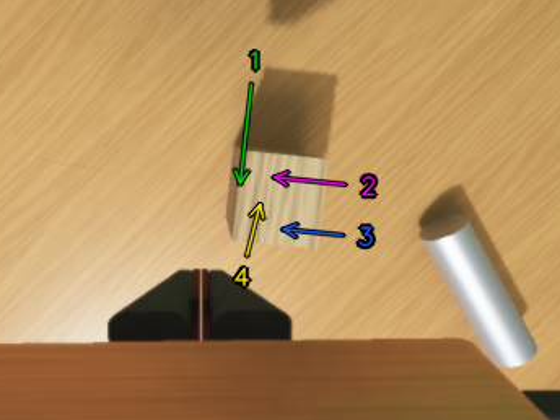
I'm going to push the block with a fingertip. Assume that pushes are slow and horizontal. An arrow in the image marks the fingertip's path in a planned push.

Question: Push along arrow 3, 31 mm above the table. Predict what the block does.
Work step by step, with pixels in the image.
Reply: The push goes from [343, 235] to [283, 229].
In the image, it goes mostly left.
The center of mass is at [271, 191].
The push's line passes below the center of mass.
Pushing left, below the center of mass, turns it clockwise.
Answer: It slides, and turns clockwise by about 30° (seen from above).
